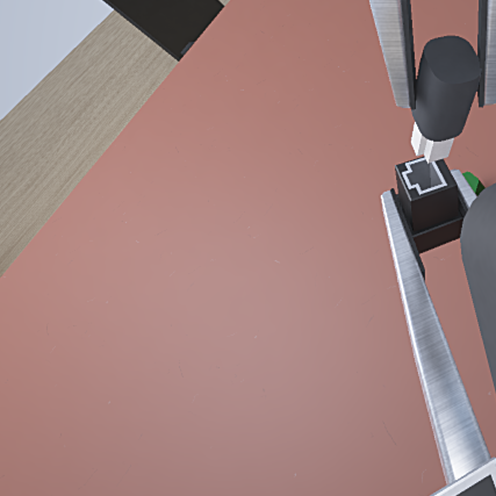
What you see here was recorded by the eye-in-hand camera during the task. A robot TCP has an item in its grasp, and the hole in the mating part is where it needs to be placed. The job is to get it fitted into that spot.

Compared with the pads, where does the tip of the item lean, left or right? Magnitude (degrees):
10° left

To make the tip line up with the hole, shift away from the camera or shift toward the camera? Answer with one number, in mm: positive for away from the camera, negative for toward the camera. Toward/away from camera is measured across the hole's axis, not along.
-0.8

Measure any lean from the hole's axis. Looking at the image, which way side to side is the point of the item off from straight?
Left

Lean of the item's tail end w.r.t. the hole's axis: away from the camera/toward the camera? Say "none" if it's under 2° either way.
Toward

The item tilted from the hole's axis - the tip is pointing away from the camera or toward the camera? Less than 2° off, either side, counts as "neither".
Away

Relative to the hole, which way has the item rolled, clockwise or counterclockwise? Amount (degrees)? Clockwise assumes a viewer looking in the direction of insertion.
2° counterclockwise
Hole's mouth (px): (425, 174)
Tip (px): (430, 144)
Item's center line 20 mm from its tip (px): (440, 108)
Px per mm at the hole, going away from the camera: 2.3
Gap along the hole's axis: 12.4 mm
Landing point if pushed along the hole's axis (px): (432, 171)
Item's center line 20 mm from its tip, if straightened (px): (428, 93)
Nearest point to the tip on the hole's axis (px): (423, 146)
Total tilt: 18°
